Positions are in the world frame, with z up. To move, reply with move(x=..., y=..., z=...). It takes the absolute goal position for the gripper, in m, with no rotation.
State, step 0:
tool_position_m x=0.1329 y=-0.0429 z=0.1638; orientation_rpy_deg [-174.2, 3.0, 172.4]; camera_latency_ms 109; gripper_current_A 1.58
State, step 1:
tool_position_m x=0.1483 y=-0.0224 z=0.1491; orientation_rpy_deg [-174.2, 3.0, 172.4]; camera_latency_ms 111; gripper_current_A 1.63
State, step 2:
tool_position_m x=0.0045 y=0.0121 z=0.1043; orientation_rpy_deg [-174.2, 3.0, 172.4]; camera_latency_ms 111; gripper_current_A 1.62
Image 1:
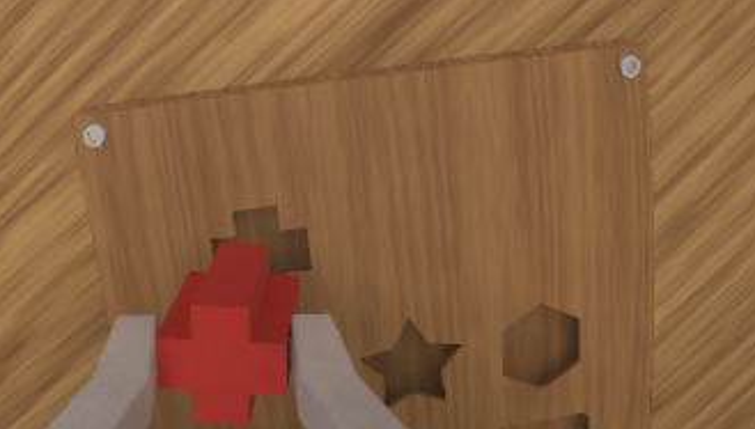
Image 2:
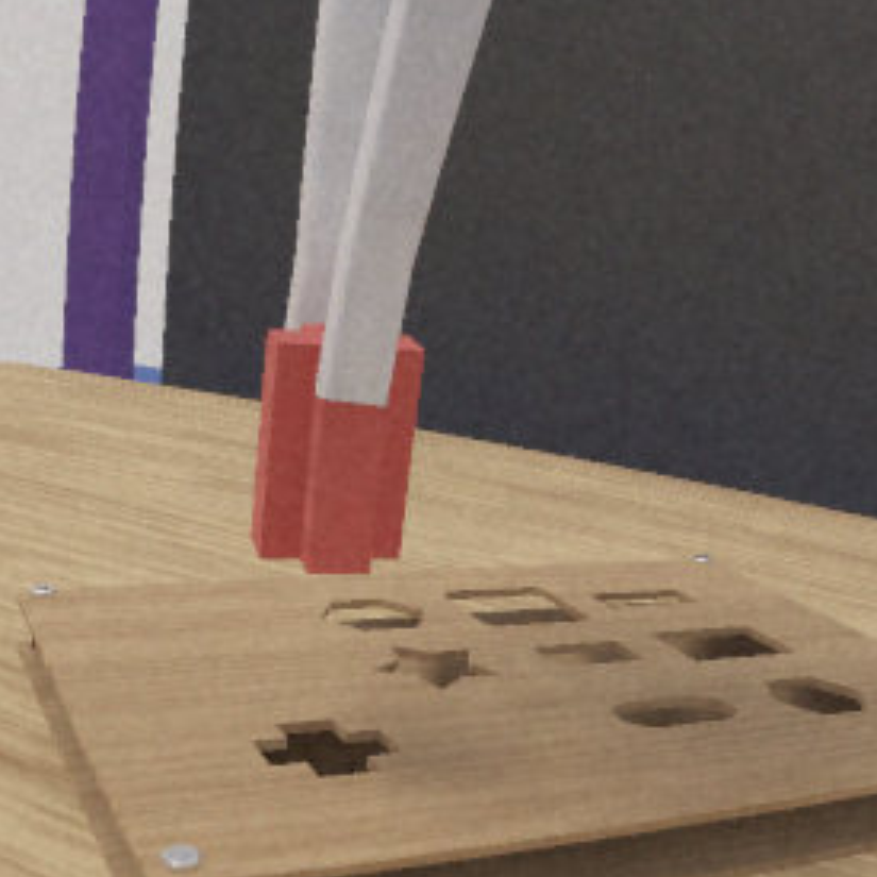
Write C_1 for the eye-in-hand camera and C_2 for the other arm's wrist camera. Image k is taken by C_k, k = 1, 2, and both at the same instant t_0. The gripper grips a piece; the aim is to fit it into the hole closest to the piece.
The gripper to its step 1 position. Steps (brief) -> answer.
Now at x=0.0045 y=0.0121 z=0.1043
Move by x=0.1438 y=-0.0345 z=0.0448
x: 0.0045 + 0.1438 = 0.1483
y: 0.0121 - 0.0345 = -0.0224
z: 0.1043 + 0.0448 = 0.1491
Final answer: move(x=0.1483, y=-0.0224, z=0.1491)
